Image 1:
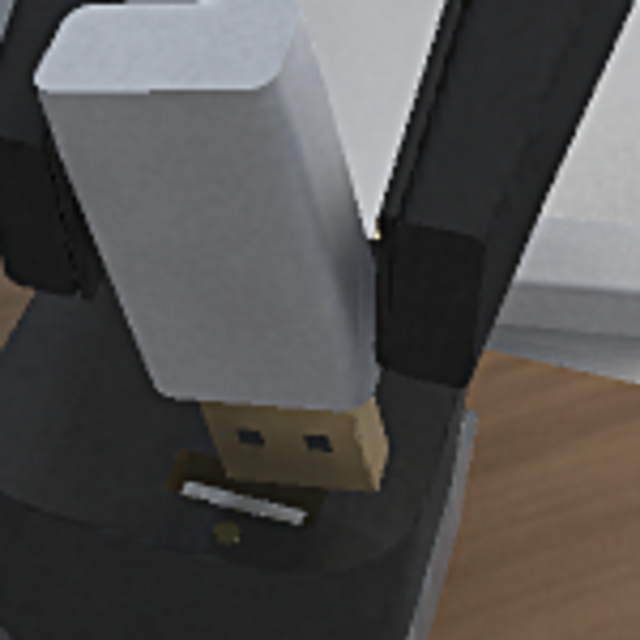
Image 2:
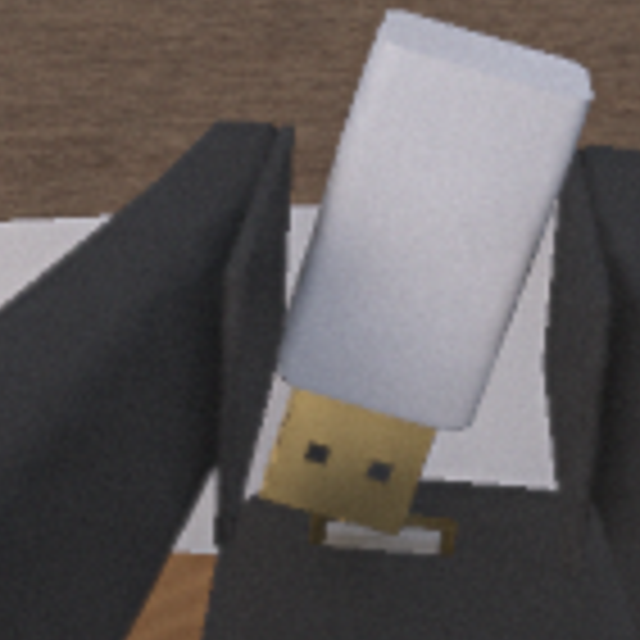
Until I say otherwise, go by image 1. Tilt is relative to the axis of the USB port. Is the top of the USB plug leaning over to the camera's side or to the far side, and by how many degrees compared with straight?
To the camera's side, 5 degrees.

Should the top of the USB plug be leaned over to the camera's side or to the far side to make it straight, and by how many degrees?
To the far side, 5 degrees.

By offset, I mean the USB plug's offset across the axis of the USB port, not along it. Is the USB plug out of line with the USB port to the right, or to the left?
right

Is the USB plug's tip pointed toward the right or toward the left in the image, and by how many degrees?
Toward the right, 15°
